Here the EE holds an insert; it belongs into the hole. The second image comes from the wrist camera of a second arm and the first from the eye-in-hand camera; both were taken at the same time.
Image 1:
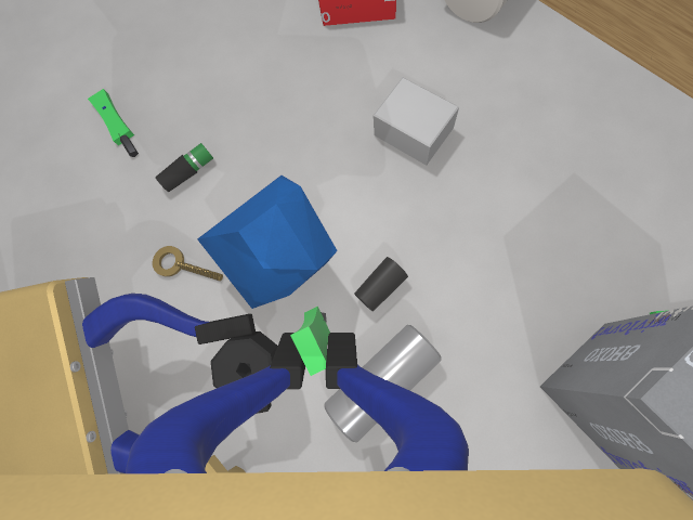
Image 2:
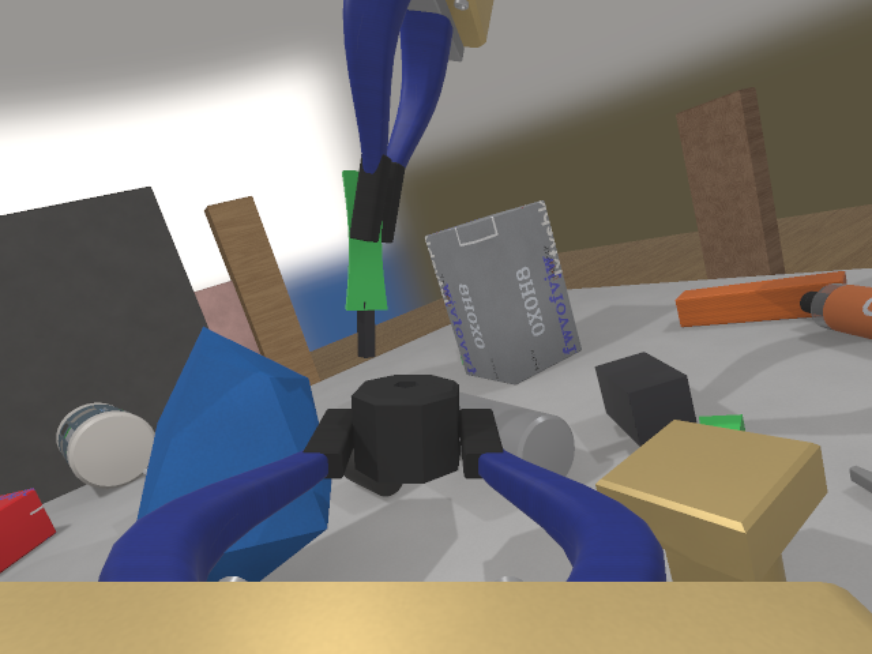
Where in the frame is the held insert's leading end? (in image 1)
(320, 317)
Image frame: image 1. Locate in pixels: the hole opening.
(244, 369)
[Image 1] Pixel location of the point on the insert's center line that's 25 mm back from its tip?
(317, 328)
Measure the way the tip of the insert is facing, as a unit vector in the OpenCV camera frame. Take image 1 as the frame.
[-0.02, -0.02, 1.00]
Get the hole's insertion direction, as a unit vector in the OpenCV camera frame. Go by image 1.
[-0.02, 0.00, 1.00]
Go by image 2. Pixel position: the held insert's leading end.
(367, 356)
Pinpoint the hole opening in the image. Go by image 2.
(406, 384)
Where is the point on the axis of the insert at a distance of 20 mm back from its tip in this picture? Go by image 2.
(366, 299)
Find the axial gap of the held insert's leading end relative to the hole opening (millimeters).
0.2
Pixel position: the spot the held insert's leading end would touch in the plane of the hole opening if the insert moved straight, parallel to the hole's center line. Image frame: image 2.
(367, 357)
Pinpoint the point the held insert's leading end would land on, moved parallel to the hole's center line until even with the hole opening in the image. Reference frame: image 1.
(320, 317)
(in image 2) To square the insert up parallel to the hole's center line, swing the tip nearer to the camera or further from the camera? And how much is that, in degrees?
1 degree nearer
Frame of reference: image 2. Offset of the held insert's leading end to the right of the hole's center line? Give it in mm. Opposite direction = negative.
-11.6
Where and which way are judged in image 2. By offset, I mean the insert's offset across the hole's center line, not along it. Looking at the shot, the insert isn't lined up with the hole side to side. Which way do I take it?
Right
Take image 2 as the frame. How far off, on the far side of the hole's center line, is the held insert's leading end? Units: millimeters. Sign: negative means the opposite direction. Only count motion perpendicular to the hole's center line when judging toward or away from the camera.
40.8
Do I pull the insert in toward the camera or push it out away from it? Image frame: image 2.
Pull it in toward the camera, 40.8 mm.
